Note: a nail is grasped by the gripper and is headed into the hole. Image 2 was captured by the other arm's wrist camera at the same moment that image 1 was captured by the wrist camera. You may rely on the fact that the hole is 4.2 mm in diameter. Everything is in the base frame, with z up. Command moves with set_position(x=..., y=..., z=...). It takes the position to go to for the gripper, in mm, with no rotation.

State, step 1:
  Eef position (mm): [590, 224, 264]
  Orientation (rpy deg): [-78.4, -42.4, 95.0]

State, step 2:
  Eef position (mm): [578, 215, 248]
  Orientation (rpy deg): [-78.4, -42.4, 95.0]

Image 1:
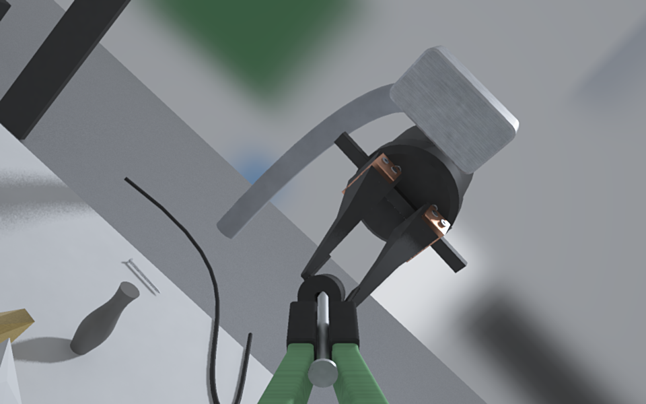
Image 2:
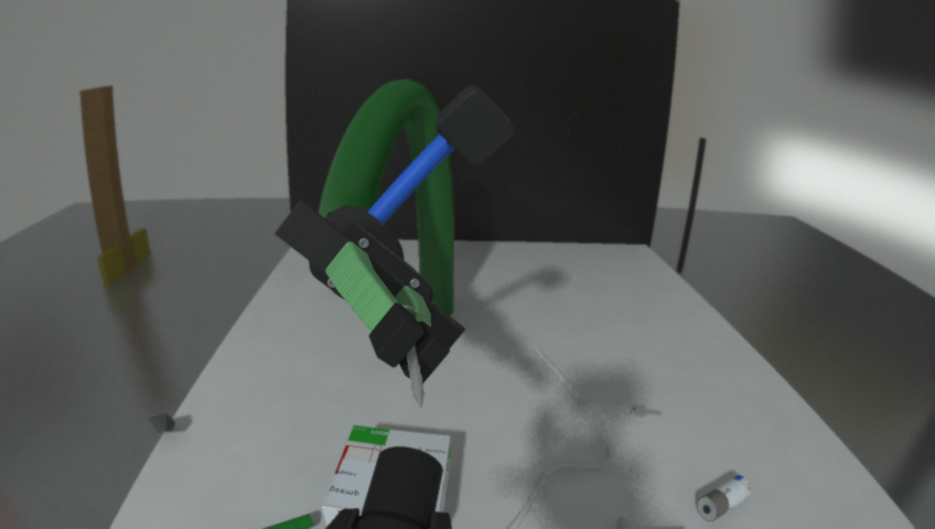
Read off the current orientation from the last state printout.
[-78.4, -42.4, 95.0]
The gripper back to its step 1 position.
set_position(x=590, y=224, z=264)
